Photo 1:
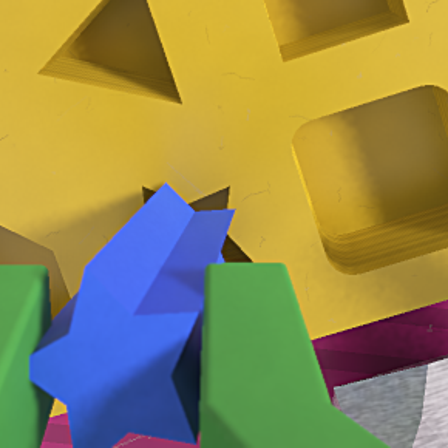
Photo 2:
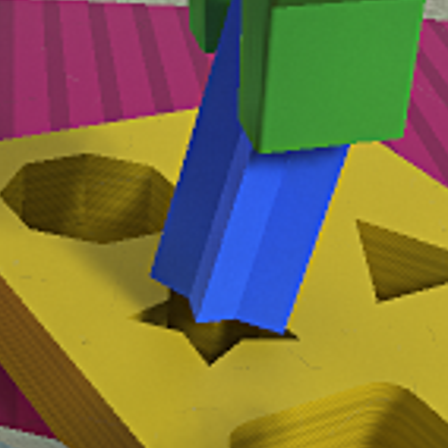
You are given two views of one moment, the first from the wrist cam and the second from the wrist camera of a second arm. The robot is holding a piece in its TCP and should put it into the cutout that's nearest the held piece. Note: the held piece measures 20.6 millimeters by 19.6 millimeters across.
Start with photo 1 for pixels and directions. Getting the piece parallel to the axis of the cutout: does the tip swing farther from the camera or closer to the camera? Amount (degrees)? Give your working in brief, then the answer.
Tip at x=183, y=245
30 mm back along its center line: x=143, y=318
If it were straight, that would be at x=161, y=368
The difference has a component of 42.0 px closer to the camera
At about 7.6 px/mm, that's 42.0 / 7.6 = 5.5 mm
Its tail end leans asin(5.5 / 30) = 11° that way, so its tip points farther from the camera
Final answer: 11° closer
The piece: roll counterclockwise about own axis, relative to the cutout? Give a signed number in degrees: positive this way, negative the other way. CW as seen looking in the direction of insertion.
-18
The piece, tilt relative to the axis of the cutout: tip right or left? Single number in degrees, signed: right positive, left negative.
6
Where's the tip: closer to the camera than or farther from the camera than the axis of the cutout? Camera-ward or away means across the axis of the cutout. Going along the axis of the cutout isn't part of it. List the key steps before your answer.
Photo 1: tip at x=183, y=245, cutout at x=186, y=243
Photo 2: tip at x=223, y=297, cutout at x=215, y=313
Let g be the gap along the axis, d the offset away from photo 1's camera, and s the offset to the right in photo 1
s ≈ -0.4 mm
In photo 1 it looks 0.3 mm out along the axis: 0.47 g + 0.88 d = 0.3
In photo 2 it looks 2.4 mm out along the axis: 0.83 g - 0.08 d - 0.55 s = 2.4
Solving: g = 2.5 mm, d = -1.0 mm
Final answer: Closer
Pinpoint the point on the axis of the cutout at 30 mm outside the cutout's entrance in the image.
x=165, y=362
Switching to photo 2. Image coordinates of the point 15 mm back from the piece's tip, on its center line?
x=254, y=202
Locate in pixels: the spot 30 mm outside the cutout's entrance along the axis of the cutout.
x=239, y=121
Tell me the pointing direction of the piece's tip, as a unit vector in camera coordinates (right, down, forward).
[-0.28, 0.87, 0.40]
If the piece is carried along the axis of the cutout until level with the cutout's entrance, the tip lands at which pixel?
x=221, y=311
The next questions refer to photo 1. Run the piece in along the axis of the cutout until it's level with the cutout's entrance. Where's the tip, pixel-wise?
x=184, y=238
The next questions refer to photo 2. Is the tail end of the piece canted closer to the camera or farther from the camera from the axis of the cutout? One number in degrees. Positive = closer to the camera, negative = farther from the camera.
-8
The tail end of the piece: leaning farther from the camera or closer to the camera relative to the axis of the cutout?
Farther
